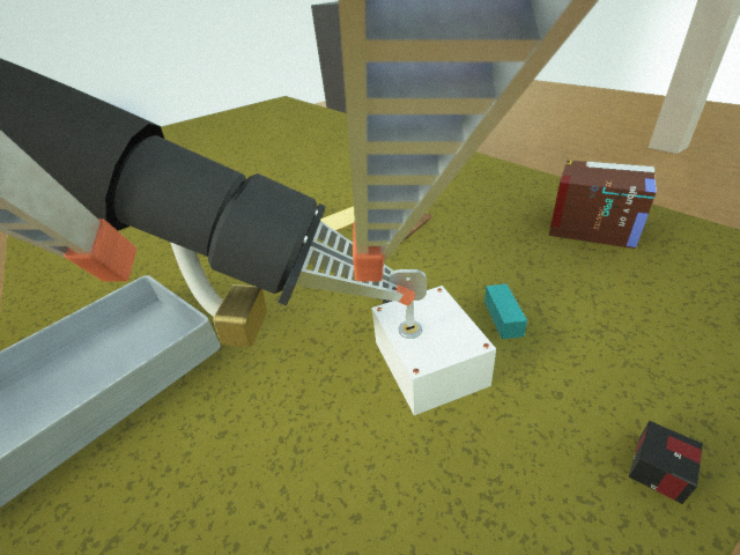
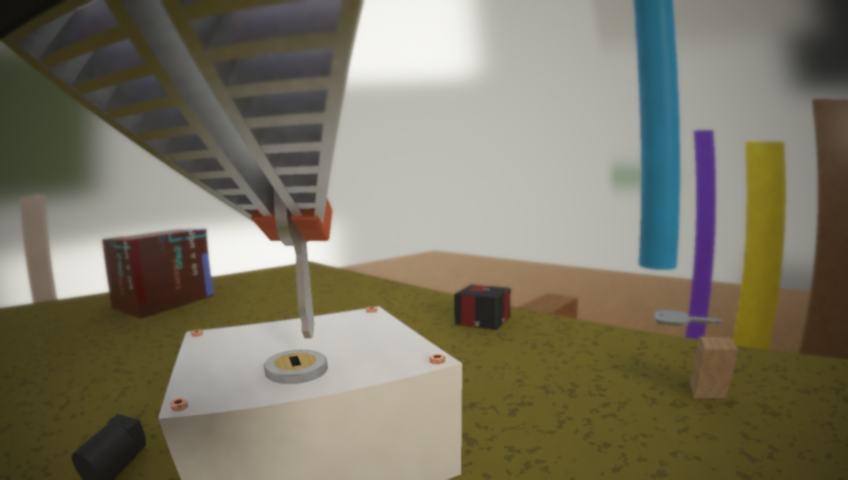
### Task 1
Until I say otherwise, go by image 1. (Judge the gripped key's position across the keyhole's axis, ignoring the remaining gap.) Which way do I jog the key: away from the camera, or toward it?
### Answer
away
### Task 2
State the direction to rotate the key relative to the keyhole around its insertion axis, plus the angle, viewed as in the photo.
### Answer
counterclockwise, 26°
